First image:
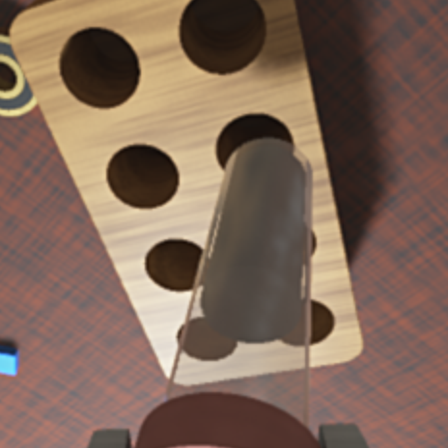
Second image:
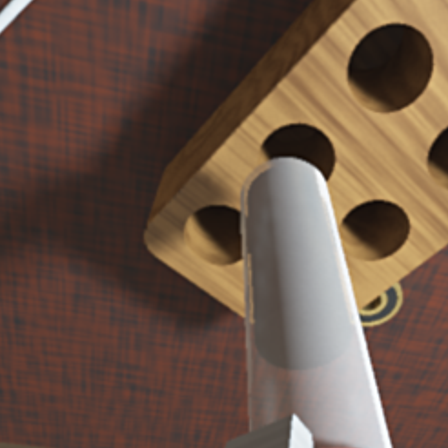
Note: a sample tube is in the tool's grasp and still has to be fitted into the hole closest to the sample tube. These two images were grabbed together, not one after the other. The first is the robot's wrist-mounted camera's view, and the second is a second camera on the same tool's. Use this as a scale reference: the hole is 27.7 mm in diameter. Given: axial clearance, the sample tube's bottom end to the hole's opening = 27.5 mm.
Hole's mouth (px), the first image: x=254, y=149
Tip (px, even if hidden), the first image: x=268, y=177
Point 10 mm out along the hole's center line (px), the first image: x=254, y=162
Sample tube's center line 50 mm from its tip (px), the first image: x=254, y=275
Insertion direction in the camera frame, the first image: [0.10, -0.58, 0.81]
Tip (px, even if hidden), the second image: x=283, y=195
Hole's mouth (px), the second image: x=296, y=161
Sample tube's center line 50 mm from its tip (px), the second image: x=298, y=303
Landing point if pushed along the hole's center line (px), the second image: x=281, y=158
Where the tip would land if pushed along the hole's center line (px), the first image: x=265, y=139
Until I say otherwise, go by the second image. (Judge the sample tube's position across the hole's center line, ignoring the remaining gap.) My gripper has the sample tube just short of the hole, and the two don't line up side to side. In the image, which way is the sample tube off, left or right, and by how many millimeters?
Left, 5.3 mm
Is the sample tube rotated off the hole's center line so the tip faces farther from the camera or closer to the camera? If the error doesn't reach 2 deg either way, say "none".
Closer
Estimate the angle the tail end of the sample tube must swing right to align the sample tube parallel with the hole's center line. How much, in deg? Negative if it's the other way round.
-3
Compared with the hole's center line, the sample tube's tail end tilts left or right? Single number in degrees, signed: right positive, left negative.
3
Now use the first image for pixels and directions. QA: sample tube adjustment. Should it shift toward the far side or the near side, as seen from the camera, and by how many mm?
Far side, 3.7 mm
